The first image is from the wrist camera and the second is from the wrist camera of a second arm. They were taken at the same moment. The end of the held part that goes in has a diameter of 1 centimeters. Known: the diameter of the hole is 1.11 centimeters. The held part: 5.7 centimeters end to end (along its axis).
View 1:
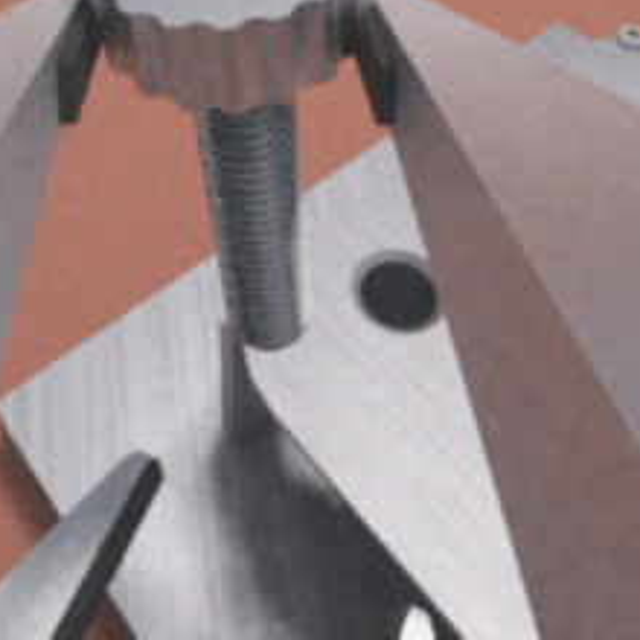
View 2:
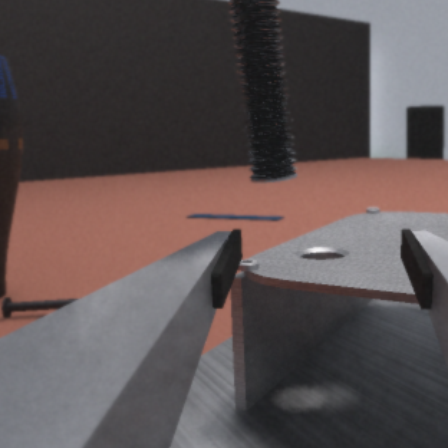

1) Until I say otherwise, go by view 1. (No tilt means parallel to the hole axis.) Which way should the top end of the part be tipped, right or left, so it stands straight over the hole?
It should be tipped right.

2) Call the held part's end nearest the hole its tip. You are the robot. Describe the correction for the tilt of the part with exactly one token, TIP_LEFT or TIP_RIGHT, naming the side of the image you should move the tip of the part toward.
TIP_LEFT

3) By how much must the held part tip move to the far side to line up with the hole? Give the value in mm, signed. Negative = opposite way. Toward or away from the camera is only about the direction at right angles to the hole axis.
20.4

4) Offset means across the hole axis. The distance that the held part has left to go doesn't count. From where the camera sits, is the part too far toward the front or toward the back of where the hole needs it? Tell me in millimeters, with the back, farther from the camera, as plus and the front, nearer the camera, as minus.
-20.4 mm

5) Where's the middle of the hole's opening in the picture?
x=399, y=290

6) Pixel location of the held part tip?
x=268, y=315

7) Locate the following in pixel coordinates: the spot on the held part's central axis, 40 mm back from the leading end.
x=239, y=74

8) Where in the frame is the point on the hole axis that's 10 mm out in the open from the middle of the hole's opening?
x=406, y=247

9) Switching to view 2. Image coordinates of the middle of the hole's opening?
x=322, y=253

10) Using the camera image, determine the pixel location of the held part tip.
x=274, y=179

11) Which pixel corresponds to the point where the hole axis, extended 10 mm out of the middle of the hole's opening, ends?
x=321, y=213

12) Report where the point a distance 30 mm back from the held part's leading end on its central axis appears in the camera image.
x=256, y=25

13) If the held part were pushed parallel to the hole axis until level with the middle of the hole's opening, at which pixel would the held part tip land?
x=277, y=279

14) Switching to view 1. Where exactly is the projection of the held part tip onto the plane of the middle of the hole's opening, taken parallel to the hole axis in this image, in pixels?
x=264, y=405

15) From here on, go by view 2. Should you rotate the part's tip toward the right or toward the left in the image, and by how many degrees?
Toward the left, 5°

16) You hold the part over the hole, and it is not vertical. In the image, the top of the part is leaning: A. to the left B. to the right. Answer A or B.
A
